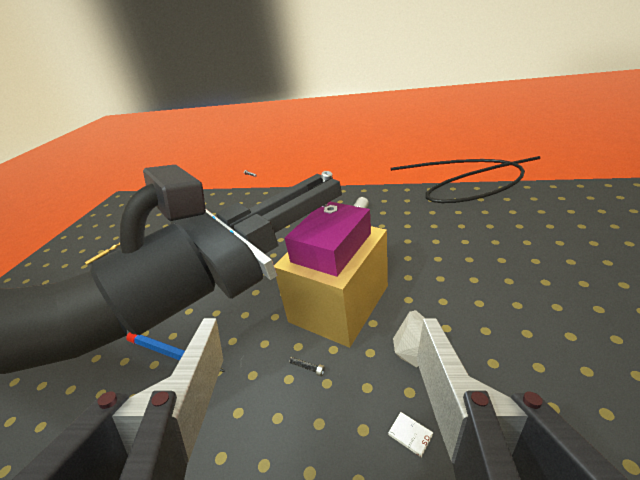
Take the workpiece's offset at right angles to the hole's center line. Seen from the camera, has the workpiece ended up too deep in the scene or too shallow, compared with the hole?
Too shallow

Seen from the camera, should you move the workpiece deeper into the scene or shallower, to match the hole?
Deeper

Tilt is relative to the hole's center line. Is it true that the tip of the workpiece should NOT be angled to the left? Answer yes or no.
yes

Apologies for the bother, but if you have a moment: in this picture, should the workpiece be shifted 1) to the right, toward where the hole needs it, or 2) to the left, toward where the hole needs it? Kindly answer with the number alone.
1

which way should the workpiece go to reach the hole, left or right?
right
